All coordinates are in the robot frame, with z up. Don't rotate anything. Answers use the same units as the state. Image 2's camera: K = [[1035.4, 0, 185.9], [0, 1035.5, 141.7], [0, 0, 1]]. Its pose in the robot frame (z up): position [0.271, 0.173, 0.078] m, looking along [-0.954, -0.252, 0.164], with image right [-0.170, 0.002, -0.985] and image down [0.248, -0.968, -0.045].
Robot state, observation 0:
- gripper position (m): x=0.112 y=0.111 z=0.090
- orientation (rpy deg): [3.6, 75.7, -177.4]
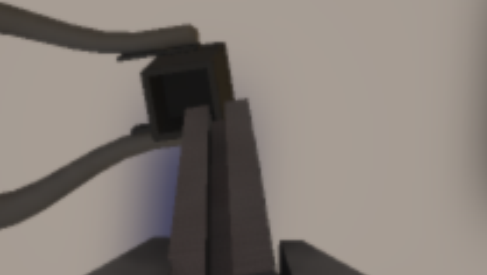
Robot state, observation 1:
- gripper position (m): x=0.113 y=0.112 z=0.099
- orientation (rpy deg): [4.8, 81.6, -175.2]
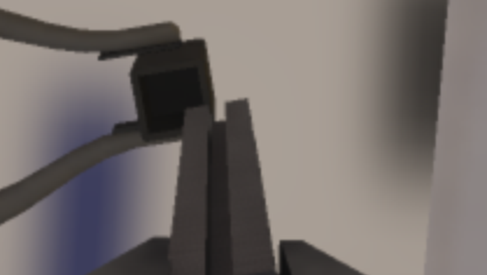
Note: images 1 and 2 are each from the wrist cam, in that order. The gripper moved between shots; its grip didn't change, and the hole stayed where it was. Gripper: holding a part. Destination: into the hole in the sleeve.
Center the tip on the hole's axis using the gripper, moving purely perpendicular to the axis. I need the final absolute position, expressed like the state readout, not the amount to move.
x=0.115 y=0.115 z=0.112
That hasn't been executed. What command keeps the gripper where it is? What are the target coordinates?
x=0.113 y=0.112 z=0.099
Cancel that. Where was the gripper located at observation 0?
x=0.112 y=0.111 z=0.090
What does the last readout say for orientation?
[4.8, 81.6, -175.2]
